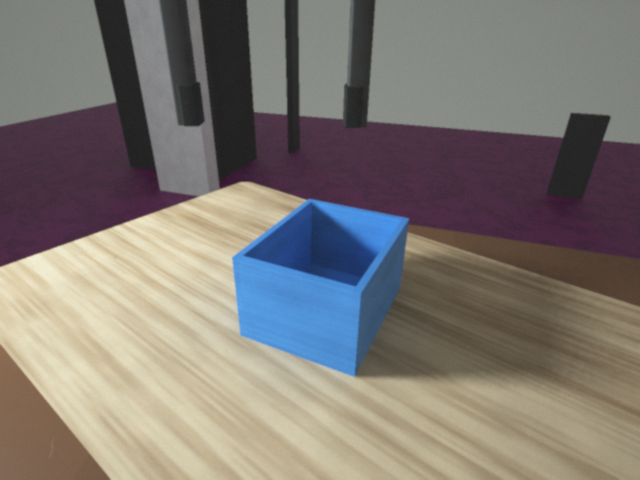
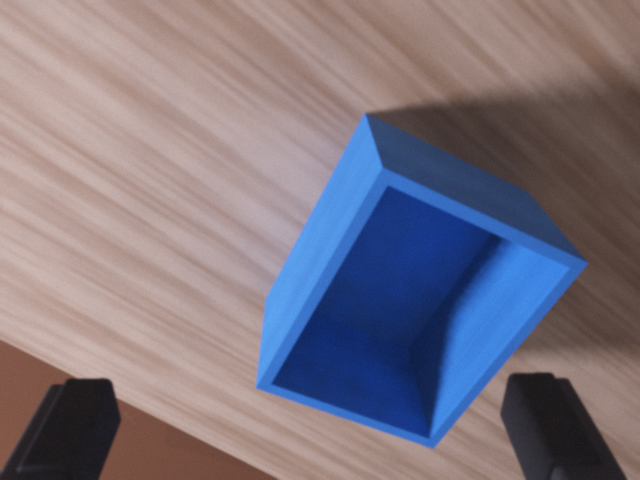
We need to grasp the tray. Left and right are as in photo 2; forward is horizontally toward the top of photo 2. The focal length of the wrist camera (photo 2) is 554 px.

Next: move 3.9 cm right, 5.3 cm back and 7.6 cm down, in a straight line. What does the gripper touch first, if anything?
The tray

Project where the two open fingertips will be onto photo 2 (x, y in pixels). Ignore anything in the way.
(306, 353) and (521, 351)
